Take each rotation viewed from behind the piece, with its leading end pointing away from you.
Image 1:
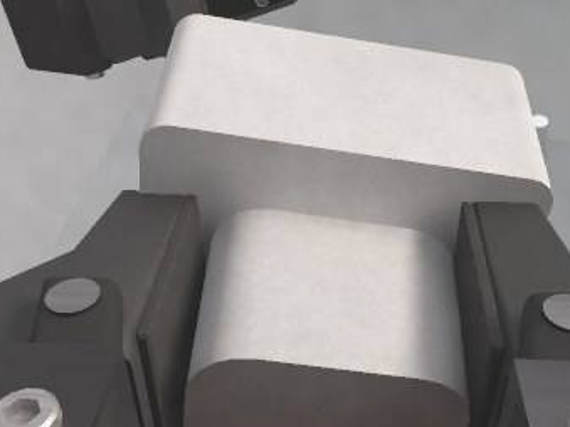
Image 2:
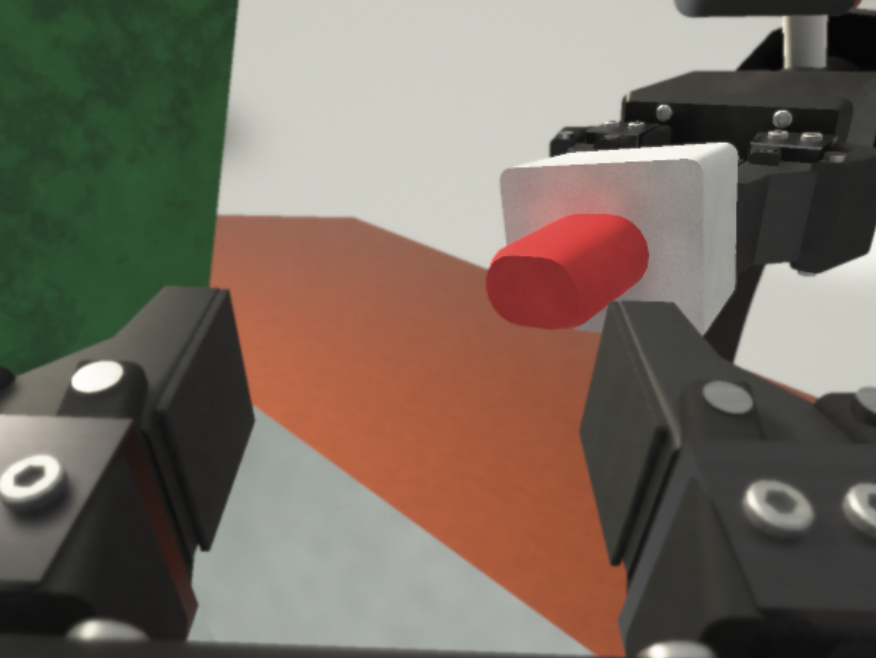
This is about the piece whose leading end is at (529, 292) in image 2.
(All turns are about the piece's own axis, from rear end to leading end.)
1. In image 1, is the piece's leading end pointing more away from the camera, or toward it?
away
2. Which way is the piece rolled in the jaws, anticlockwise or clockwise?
clockwise
